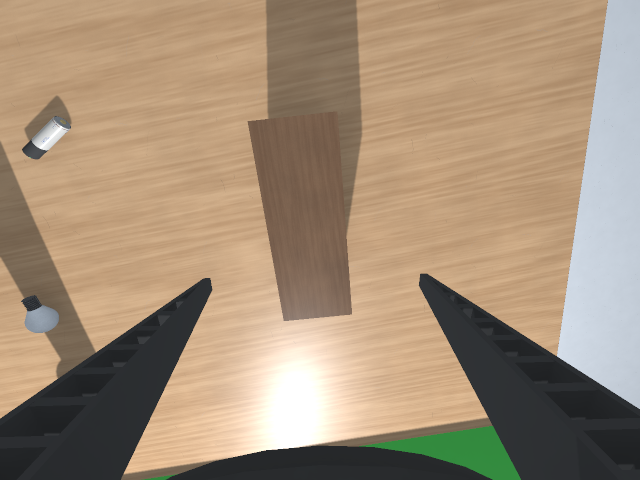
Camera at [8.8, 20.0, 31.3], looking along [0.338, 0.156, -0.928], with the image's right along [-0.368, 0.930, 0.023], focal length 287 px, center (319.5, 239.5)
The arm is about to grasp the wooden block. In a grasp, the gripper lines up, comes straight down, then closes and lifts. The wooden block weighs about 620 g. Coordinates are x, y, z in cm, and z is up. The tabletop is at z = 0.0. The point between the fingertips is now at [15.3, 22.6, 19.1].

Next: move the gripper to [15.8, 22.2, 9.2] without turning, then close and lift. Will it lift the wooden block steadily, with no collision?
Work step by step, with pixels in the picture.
Open fingertips: [245, 224] and [370, 222]
Their height above the table: 9.2 cm
Way in: clear.
The fingers overlap it by 0.5 cm from their tips.
Width at the pads: 6.3 cm
Once gripped, the pads press on it about 5° from head-on.
Weight: about 620 g
Center of mass: [307, 213], 0.5 cm horizontally from the middle of where it's gripped
The pads can hold that.
Answer: Yes.

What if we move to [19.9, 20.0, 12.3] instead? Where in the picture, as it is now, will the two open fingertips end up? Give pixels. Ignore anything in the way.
[192, 276] and [327, 273]

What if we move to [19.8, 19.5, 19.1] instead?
[130, 335] and [325, 330]

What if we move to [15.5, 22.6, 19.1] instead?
[210, 288] and [417, 283]

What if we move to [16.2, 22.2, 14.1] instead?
[226, 253] and [380, 250]
